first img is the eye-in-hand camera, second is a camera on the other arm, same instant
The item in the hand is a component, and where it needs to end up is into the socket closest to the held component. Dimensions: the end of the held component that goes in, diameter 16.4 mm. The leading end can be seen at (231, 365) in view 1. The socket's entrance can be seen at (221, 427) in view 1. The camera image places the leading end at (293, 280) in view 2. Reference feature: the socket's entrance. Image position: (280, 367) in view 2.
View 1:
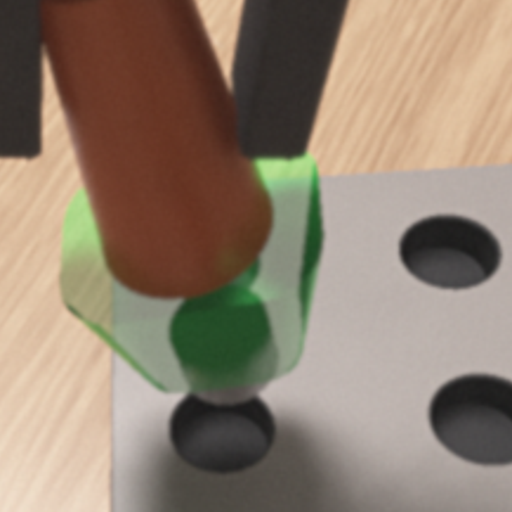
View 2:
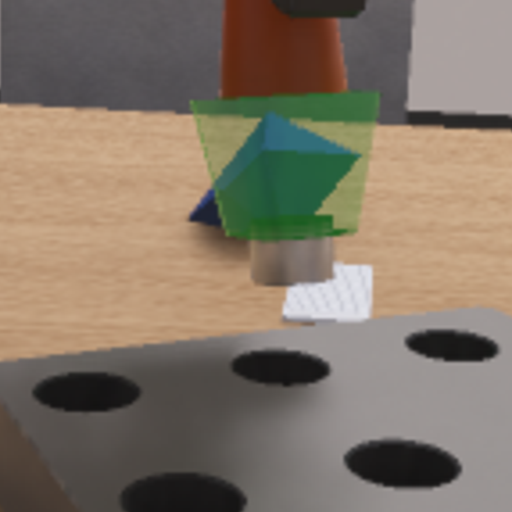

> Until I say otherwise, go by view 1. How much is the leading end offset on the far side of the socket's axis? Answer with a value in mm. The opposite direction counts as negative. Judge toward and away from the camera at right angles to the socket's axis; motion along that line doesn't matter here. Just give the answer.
1.2
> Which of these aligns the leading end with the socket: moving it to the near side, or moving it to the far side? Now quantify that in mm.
Near side, 1.2 mm
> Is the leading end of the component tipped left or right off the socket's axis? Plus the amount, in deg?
Right, 12°
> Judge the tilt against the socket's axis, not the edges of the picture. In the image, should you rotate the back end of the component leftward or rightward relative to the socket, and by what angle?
Rightward, 12°
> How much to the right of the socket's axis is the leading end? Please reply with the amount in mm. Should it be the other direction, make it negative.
1.2
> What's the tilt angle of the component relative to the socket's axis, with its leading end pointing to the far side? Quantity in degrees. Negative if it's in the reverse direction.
2
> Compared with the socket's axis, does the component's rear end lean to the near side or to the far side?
Near side
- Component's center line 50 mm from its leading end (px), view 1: (162, 156)
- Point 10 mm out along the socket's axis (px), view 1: (222, 397)
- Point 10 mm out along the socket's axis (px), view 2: (283, 318)
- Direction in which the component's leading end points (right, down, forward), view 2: [0.05, 1.00, 0.05]
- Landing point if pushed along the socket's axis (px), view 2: (288, 368)
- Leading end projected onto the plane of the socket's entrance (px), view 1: (228, 421)
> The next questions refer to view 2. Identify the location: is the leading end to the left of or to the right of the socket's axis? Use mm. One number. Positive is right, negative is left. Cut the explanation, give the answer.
1.6
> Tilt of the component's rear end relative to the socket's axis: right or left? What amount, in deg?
Left, 6°
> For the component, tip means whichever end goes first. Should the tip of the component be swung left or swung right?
It should be swung left.
